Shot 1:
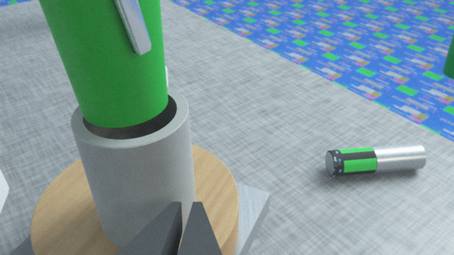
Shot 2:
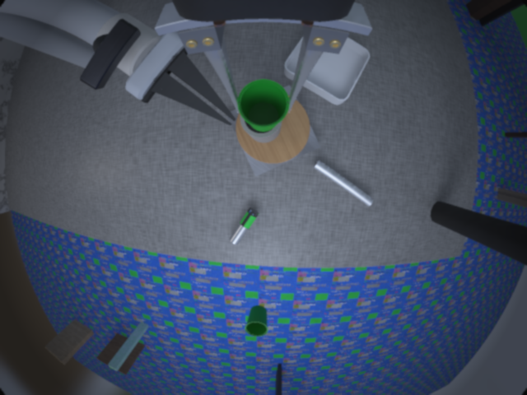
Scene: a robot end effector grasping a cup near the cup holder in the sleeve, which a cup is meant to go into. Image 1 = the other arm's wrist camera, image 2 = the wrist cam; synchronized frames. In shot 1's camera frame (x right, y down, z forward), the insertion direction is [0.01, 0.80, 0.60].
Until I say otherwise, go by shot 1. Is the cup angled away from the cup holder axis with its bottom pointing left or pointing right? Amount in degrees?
1 deg right
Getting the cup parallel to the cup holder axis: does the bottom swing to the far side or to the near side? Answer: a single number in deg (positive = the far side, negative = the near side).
3
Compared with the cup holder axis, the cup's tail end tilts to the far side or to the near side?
Far side
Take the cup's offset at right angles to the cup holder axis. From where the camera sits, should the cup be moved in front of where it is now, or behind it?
in front
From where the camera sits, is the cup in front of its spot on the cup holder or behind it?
behind
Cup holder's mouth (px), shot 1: x=130, y=111
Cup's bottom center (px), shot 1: x=126, y=104
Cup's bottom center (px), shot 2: x=263, y=116
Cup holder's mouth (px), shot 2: x=261, y=117
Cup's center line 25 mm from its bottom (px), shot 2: x=263, y=110
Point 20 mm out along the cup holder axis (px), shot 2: x=259, y=112
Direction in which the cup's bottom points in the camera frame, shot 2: [0.00, -0.18, 0.98]
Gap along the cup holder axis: 2 mm
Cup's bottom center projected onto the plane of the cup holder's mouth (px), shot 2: x=263, y=116
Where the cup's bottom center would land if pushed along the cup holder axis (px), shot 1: x=126, y=108
